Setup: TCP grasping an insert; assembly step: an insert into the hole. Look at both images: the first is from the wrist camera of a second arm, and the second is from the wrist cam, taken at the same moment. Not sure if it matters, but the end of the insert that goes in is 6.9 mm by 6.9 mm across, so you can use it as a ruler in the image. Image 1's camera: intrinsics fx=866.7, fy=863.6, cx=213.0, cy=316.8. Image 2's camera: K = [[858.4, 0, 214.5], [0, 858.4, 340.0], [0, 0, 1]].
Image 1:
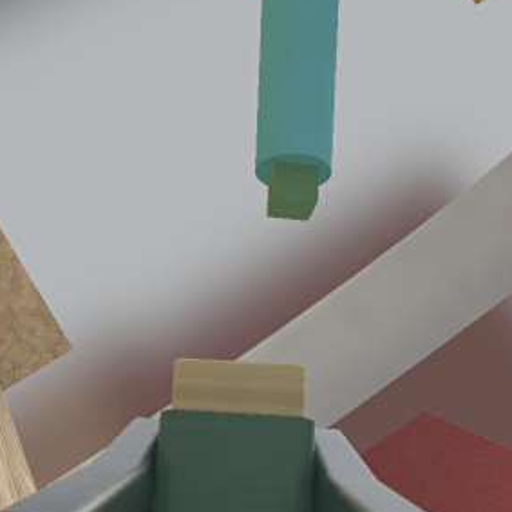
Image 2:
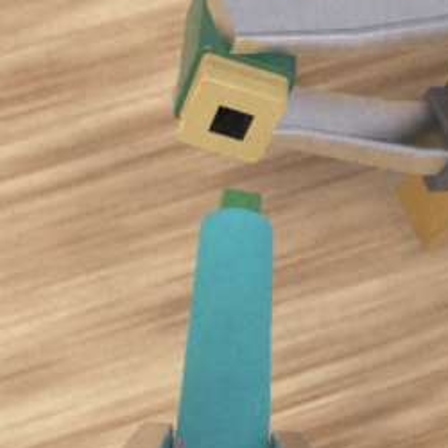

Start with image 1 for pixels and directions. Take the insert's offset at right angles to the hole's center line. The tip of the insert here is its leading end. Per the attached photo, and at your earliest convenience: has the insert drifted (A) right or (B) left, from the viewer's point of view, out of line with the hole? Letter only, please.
A

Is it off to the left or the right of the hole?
right

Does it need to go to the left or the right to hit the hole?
left
